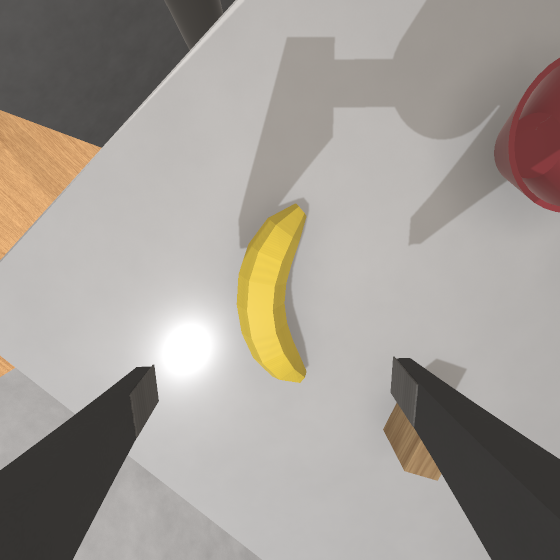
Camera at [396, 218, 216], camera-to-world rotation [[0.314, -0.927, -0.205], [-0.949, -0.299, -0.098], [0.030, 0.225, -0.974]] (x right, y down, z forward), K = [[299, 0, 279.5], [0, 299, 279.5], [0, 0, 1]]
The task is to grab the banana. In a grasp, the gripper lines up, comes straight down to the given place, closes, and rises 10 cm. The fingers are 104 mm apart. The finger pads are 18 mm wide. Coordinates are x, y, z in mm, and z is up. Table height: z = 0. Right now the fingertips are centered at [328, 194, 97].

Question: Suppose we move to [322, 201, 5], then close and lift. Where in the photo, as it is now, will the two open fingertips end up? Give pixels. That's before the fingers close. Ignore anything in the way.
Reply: [191, 317] and [330, 313]

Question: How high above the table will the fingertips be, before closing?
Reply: 5 mm

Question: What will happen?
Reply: It's held firmly, and lifts cleanly.

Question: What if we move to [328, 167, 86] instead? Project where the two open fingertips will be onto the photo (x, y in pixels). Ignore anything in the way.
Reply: [221, 384] and [432, 376]

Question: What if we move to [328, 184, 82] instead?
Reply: [188, 370] and [397, 363]

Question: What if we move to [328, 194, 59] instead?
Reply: [182, 344] and [364, 338]

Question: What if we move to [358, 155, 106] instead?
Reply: [260, 356] and [515, 348]

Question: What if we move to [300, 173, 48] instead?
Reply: [209, 385] and [374, 379]

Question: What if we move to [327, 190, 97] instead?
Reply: [164, 385] and [398, 377]

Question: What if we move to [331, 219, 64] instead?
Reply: [135, 330] and [328, 324]
